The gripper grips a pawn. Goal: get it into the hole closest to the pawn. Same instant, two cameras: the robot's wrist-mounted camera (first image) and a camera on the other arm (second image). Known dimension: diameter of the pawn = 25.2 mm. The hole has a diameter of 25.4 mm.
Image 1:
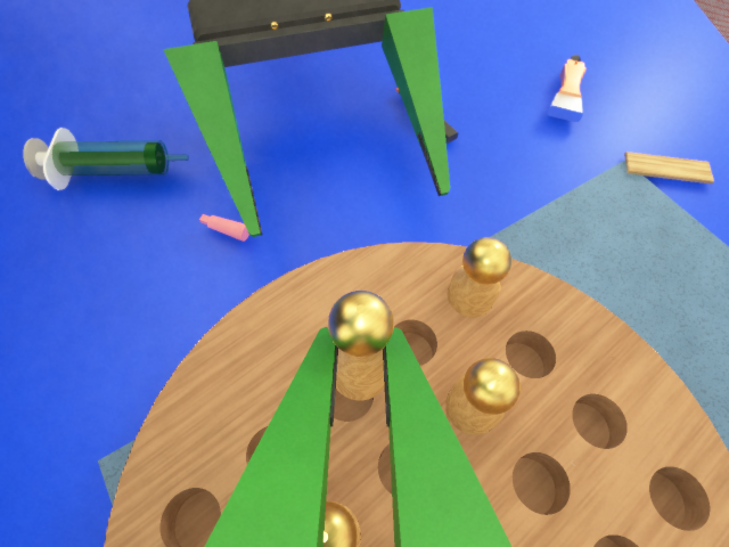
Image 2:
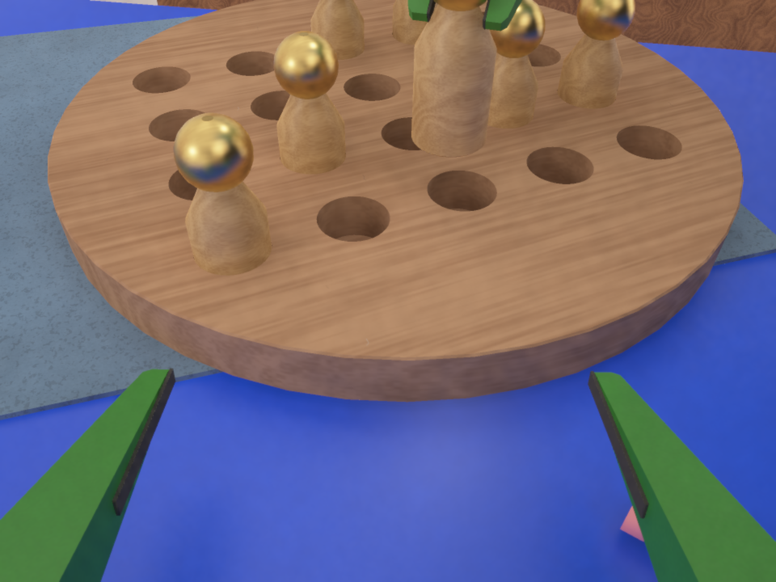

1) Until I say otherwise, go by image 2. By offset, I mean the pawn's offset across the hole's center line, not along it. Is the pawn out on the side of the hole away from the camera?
No
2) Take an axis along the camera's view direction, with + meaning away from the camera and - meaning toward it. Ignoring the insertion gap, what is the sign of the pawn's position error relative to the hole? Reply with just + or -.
-
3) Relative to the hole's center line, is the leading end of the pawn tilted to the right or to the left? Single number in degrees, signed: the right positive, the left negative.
0
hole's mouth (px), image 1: (347, 394)
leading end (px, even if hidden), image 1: (359, 372)
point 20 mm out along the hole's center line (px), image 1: (346, 382)
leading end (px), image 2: (448, 137)
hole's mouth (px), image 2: (461, 190)
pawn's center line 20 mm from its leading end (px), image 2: (452, 82)
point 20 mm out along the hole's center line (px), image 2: (466, 142)
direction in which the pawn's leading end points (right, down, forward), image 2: [-0.01, 0.72, 0.69]
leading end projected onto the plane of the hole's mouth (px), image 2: (444, 193)
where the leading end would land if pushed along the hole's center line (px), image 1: (359, 386)
